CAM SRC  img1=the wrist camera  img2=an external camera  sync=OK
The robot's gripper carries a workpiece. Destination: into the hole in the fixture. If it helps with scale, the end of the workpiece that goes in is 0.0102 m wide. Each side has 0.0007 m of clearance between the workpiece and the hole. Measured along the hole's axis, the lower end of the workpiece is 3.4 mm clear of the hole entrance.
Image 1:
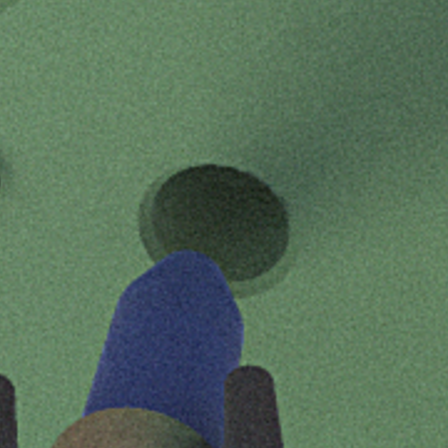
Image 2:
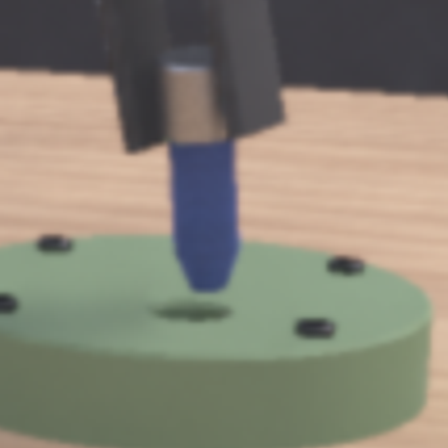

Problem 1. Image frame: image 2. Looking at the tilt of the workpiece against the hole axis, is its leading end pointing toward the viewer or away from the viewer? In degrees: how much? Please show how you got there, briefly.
If it were straight, the workpiece would be seen about 76° from end-on
It's seen about 71° from end-on
Its rear end leans 76 - 71 = 5° toward the viewer, so its leading end points away from the viewer
Final answer: Away, 5°
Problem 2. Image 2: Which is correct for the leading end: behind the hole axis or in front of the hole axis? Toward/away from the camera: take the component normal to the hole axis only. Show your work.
Image 2: leading end at [208, 287], hole at [189, 310]
Image 1: leading end at [189, 282], hole at [217, 231]
Let g be the gap along the axis, d the offset away from image 2's camera, and s the offset to the right in image 2
s ≈ 2.7 mm
In image 2 it looks 3.7 mm out along the axis: 0.97 g + 0.24 d = 3.7
In image 1 it looks -1.2 mm across the axis (right is positive): 0.6 d - 0.8 s = -1.2
Solving: g = 3.4 mm, d = 1.6 mm
Final answer: Behind
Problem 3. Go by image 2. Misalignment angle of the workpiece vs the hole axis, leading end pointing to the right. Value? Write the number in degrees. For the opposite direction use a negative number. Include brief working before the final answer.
Leading end at [208, 287]
30 mm back along its center line: [199, 96]
If it were straight, that would be at [217, 92]
The difference has a component of 18.0 px to the left
At about 6.72 px/mm, that's 18.0 / 6.72 = 2.7 mm
Its rear end leans asin(2.7 / 30) = 5° that way, so its leading end points to the right
Final answer: 5
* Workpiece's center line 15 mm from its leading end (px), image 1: [161, 399]
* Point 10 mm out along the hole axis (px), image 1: [196, 314]
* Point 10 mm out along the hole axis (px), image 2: [192, 246]
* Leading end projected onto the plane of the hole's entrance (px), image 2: [207, 308]
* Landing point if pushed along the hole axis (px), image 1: [196, 255]
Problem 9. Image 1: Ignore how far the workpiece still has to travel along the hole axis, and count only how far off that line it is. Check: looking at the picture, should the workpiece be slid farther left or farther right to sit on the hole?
Farther right
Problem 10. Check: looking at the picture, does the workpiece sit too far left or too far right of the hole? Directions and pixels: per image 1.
Too far left
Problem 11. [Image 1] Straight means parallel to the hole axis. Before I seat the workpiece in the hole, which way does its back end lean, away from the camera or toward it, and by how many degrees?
Toward the camera, by 7 degrees.
